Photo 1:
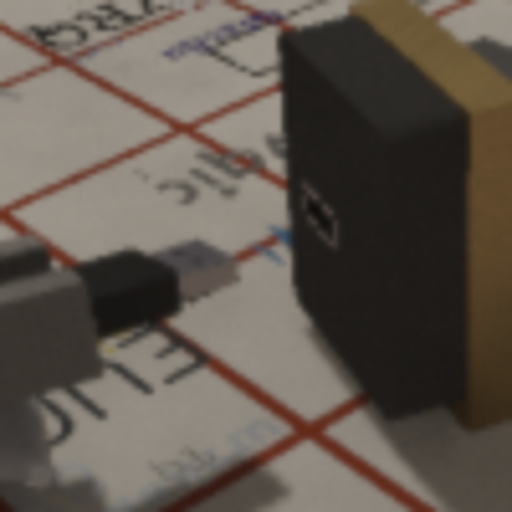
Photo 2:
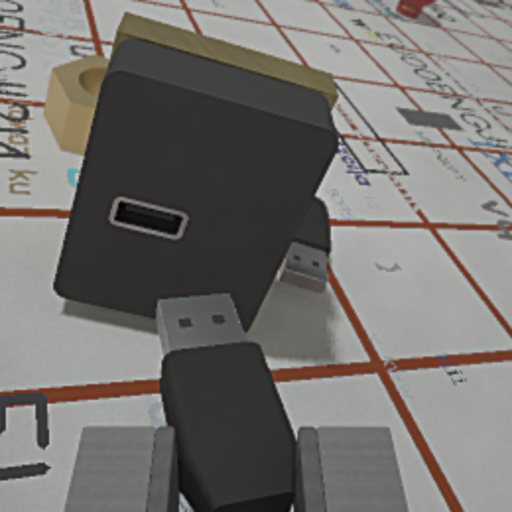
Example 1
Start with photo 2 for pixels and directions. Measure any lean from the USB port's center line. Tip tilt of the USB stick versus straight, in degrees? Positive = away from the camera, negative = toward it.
+5°
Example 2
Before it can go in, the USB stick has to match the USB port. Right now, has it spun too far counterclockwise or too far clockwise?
counterclockwise
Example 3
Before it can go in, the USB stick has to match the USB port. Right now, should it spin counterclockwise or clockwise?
clockwise
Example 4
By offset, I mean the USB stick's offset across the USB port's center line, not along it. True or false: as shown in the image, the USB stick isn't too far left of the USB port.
True
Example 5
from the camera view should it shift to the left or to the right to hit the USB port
to the left
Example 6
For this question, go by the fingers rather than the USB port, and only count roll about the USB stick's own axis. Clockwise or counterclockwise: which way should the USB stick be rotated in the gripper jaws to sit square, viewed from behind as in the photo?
Counterclockwise
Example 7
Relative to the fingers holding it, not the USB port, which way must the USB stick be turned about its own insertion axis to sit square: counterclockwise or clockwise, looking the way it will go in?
Counterclockwise
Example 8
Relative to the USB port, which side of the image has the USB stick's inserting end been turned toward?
Left
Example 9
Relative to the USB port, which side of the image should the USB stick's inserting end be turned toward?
Right
